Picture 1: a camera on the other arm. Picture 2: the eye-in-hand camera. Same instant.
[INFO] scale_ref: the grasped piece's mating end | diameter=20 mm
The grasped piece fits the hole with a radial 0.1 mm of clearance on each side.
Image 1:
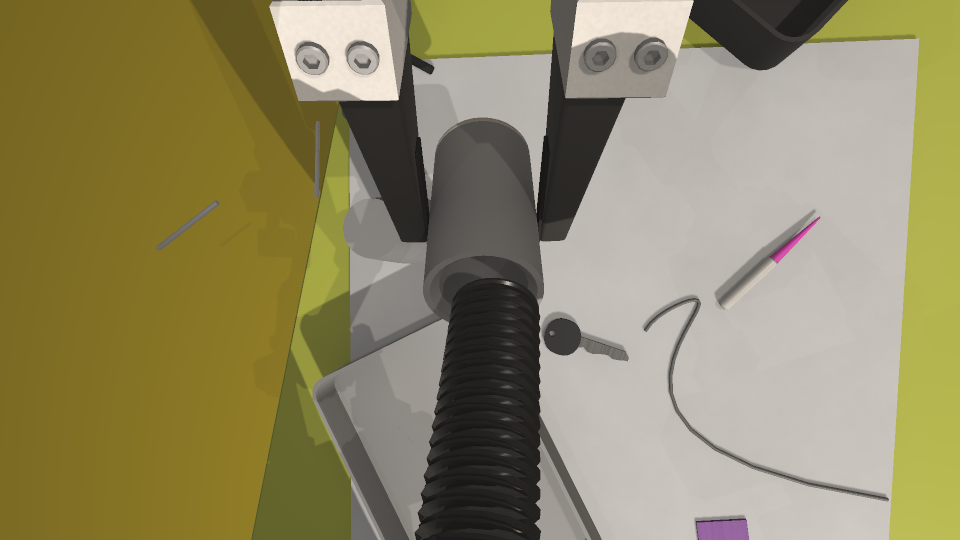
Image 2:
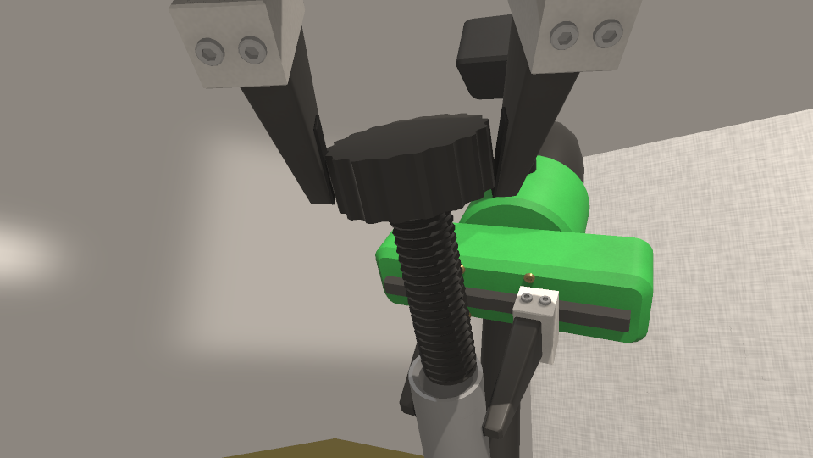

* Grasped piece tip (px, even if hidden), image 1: (495, 306)
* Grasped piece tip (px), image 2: (450, 367)
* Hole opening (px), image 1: (483, 293)
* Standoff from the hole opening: 3.6 mm

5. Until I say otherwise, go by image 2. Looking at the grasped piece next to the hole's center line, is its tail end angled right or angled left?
Left

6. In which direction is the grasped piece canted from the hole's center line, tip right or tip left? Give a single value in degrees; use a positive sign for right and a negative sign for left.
2.5

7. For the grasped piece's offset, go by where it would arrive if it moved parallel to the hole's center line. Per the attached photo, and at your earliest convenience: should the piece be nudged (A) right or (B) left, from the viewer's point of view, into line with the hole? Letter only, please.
B

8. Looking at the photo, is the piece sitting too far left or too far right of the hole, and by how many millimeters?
Too far right, 2.1 mm
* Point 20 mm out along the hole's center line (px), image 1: (484, 369)

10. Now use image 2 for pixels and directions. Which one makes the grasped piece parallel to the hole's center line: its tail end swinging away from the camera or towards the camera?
Towards

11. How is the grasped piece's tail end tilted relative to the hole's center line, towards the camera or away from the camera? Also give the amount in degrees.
Away, 5.3°

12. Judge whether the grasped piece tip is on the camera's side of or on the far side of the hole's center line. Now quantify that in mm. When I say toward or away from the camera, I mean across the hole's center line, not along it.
Camera's side, 1.6 mm
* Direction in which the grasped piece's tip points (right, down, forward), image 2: [0.19, 0.90, 0.39]
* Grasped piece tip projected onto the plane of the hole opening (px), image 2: (451, 374)
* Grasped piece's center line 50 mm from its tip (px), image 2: (426, 244)
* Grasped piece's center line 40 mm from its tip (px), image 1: (481, 481)
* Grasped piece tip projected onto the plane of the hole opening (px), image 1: (495, 294)
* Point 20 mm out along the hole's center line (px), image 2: (439, 330)
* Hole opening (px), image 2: (445, 371)

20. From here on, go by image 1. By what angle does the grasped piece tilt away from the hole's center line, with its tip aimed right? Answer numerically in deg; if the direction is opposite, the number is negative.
4.5

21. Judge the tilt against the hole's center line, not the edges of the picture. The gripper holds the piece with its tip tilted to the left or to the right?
The tip is tilted to the right.
